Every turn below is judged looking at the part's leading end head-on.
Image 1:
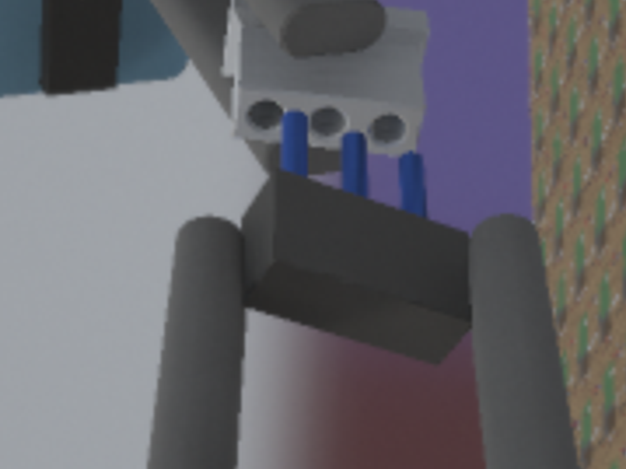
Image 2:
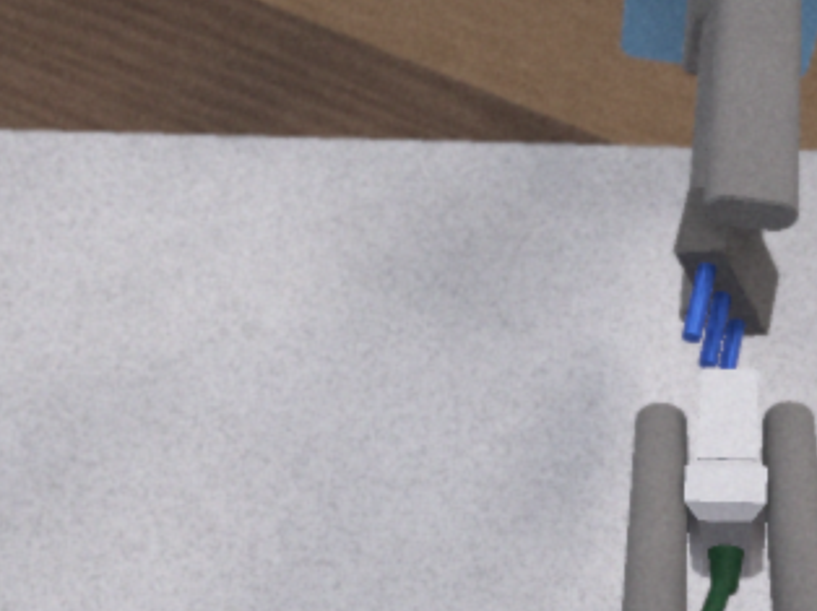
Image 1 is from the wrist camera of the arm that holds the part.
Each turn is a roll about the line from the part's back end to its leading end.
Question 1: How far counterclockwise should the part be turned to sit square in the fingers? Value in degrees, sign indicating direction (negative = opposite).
-26.9

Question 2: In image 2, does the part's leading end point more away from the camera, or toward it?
toward
